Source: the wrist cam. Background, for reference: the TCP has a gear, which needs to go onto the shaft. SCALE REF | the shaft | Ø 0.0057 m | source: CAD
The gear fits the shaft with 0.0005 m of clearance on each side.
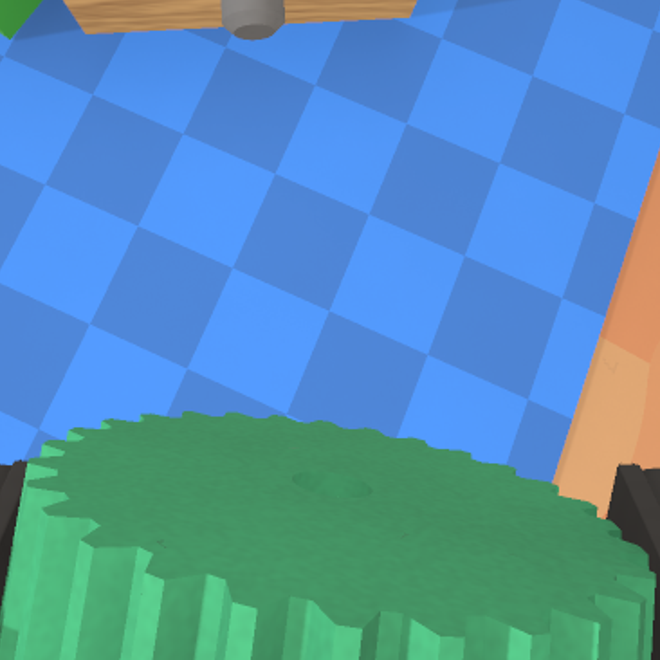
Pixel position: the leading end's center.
[332, 483]
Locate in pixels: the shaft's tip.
[254, 32]
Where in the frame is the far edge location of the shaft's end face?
[255, 40]
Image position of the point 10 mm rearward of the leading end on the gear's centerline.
[316, 611]
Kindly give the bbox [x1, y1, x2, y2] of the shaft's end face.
[233, 24, 274, 40]
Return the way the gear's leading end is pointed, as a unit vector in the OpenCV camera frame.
[0.13, -0.98, 0.16]
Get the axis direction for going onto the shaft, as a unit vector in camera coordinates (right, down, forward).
[-0.07, -0.97, 0.24]
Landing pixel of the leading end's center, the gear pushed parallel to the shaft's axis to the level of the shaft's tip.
[300, 48]
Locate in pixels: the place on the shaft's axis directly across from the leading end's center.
[280, 500]
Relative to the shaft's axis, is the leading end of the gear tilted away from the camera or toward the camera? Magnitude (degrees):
4.8° toward
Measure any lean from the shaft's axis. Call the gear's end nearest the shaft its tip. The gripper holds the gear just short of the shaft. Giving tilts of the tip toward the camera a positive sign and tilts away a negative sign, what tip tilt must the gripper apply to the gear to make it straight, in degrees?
-4.8°
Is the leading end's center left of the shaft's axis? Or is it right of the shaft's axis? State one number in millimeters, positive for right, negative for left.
4.2
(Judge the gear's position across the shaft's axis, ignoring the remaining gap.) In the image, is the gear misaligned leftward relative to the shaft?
No
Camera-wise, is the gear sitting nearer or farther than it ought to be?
farther
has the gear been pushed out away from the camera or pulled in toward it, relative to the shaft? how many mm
pushed out away from the camera, 4.8 mm
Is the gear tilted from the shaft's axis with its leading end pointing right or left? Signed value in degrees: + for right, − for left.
11.6
